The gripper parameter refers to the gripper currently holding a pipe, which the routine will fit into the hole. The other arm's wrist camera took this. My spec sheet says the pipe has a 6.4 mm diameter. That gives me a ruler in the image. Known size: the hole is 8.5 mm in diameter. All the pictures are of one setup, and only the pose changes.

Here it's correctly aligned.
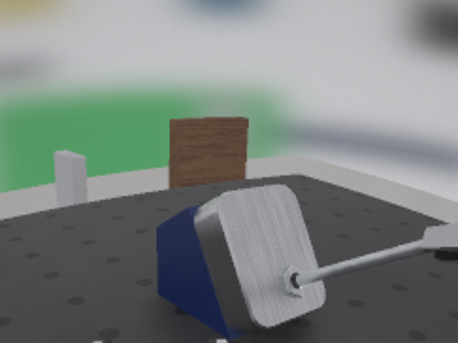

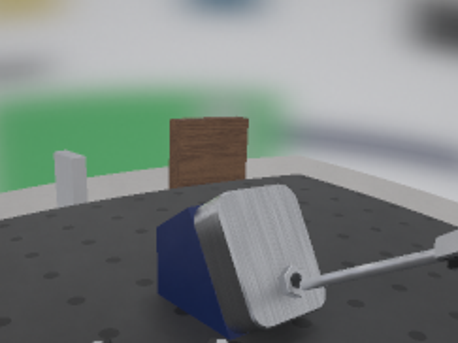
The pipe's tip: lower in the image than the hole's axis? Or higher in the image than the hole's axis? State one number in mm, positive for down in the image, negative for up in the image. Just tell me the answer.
+3.3
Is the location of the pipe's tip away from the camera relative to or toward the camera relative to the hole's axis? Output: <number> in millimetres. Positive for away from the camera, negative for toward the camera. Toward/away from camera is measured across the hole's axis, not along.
-1.7
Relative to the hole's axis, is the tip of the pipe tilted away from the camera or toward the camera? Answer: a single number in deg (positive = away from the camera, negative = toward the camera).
-2
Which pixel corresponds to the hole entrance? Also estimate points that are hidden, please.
[297, 280]

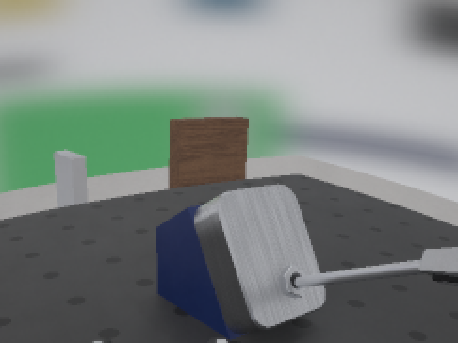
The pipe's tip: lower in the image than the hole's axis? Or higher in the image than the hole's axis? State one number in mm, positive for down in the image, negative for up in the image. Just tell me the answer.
+1.2
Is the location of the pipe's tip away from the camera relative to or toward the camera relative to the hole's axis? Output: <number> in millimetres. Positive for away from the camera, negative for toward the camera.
-0.6
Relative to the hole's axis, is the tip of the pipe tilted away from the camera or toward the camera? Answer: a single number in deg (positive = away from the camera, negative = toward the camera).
+3
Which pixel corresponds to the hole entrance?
[297, 280]

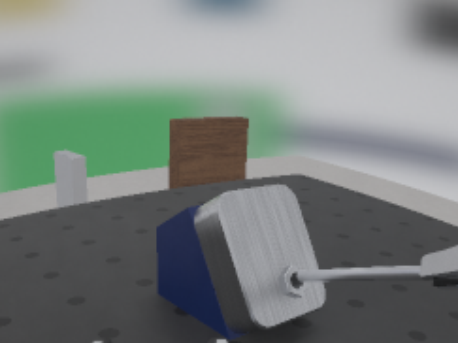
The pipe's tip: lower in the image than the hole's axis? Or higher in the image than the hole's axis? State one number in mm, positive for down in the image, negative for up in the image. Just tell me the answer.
-1.8
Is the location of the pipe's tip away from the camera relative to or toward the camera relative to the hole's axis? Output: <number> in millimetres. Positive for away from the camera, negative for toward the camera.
+2.4
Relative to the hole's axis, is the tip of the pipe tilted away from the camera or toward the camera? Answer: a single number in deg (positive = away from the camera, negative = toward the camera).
+5
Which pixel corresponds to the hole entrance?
[297, 280]

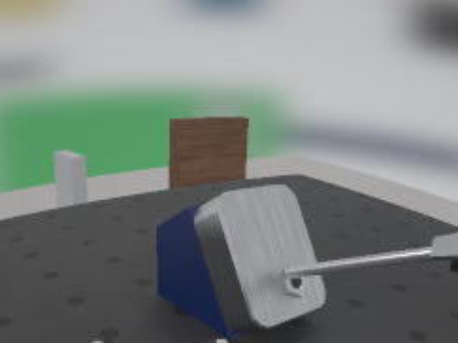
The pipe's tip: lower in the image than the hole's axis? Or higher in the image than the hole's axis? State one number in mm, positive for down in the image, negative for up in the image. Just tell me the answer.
-5.4
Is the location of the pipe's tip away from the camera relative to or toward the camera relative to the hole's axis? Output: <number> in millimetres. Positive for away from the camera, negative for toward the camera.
-7.9
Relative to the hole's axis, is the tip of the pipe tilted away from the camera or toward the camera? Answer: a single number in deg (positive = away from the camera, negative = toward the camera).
-12
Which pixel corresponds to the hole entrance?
[297, 280]

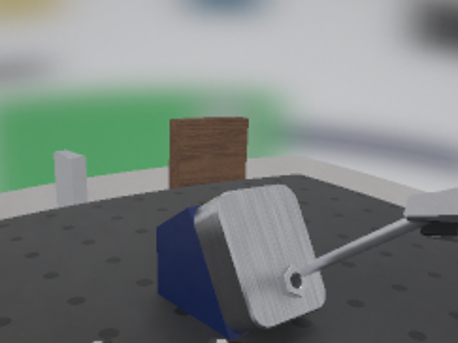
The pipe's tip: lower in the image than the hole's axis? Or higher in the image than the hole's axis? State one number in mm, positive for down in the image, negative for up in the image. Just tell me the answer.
-4.1
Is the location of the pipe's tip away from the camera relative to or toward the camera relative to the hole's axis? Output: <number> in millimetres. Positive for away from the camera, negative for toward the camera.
-2.1
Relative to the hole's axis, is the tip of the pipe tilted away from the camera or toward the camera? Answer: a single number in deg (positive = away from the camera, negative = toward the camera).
+8
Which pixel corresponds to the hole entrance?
[297, 280]
